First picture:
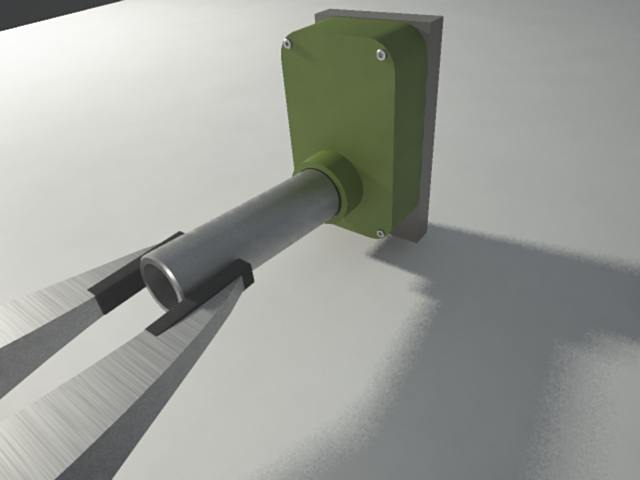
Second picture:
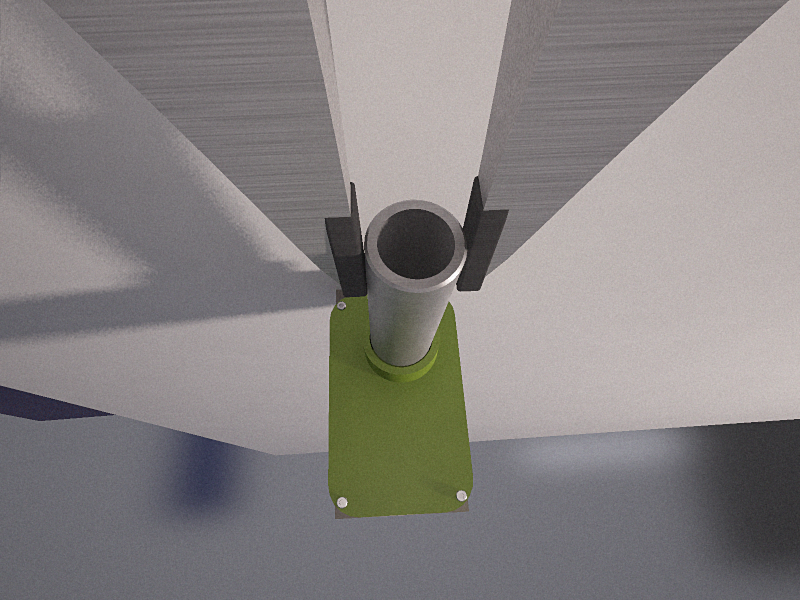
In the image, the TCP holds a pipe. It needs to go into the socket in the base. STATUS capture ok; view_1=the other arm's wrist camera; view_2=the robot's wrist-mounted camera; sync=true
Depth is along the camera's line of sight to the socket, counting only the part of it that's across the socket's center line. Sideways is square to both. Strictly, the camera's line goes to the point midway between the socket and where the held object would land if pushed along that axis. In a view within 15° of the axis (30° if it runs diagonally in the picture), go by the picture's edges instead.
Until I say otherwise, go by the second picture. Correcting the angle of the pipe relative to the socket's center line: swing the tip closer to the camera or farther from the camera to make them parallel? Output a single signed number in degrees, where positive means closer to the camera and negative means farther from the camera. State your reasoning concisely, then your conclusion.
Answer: If it were straight, the pipe would be seen about 19° from end-on
It's seen about 15° from end-on
Its rear end leans 19 - 15 = 4° closer to the camera, so its tip points farther from the camera
=> 4
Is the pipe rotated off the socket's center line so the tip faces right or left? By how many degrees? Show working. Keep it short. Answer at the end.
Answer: Tip at (401, 335)
50 mm back along its center line: (407, 293)
If it were straight, that would be at (401, 282)
The difference has a component of 6.4 px right
At about 3.18 px/mm, that's 6.4 / 3.18 = 2.0 mm
Its rear end leans asin(2.0 / 50) = 2° that way, so its tip points left
=> 2° left
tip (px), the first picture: (316, 195)
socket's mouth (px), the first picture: (318, 193)
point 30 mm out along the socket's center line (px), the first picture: (276, 225)
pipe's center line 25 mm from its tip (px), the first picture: (279, 217)
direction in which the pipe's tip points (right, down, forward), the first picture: [0.63, -0.44, 0.64]
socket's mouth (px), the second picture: (401, 336)
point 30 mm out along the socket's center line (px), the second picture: (401, 308)
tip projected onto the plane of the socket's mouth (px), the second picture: (401, 336)
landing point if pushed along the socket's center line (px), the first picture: (318, 193)
